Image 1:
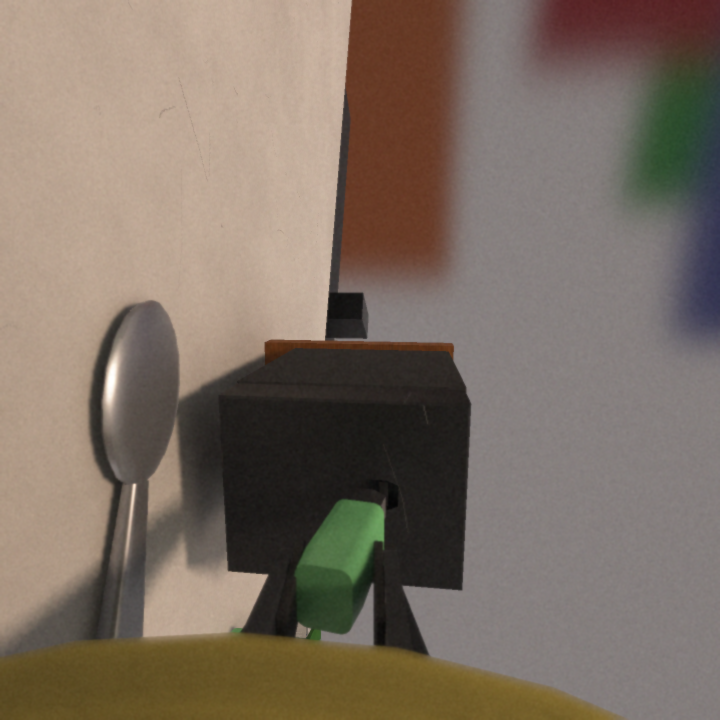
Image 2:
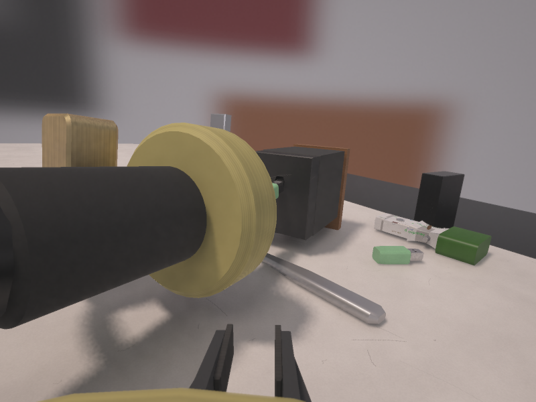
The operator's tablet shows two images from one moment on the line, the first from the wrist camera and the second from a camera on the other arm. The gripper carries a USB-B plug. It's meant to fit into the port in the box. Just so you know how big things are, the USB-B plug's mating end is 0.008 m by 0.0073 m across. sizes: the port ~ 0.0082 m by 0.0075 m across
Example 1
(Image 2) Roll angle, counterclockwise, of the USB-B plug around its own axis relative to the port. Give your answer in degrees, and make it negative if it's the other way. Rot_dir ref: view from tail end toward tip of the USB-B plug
0

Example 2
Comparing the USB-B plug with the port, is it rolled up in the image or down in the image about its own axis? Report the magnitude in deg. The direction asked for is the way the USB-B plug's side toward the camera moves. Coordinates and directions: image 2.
0 degrees

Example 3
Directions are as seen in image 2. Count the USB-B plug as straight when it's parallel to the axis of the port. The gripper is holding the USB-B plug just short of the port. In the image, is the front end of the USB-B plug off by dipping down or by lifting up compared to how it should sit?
up

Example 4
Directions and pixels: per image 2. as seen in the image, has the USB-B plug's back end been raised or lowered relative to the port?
it's been lowered.

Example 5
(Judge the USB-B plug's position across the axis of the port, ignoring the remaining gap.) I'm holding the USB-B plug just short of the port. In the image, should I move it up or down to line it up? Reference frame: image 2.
up

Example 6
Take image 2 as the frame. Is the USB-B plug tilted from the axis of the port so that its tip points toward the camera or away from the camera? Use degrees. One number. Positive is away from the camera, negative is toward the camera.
-5

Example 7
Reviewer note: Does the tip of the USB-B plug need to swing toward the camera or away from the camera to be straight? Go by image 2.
The tip needs to swing 5° away from the camera.
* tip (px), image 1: x=371, y=504
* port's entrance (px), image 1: x=383, y=495
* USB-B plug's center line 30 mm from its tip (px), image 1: x=335, y=575
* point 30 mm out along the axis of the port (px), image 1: x=373, y=570
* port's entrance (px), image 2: x=279, y=181
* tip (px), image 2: x=279, y=185
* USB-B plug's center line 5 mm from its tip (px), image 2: x=276, y=187
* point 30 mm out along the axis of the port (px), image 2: x=259, y=187
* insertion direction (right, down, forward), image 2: [0.50, -0.19, 0.85]
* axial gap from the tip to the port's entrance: 2.4 mm
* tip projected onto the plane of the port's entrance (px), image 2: x=280, y=185
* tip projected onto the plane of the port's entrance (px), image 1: x=372, y=499
